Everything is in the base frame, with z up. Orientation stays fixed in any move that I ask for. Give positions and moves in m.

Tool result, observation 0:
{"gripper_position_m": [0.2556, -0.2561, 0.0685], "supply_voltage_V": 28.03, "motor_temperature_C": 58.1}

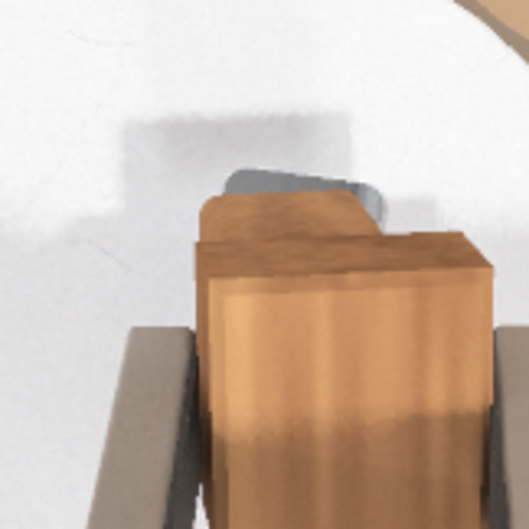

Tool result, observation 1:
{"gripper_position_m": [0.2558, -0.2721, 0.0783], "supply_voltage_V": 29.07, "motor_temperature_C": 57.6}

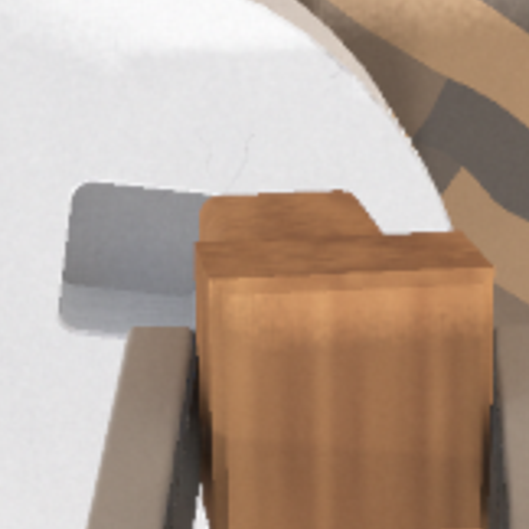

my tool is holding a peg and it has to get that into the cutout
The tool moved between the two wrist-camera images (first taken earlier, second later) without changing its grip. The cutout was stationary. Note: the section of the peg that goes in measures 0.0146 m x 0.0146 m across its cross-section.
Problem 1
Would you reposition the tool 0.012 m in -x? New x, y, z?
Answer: [0.2438, -0.2721, 0.0783]
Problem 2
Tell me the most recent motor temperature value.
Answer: 57.6 C
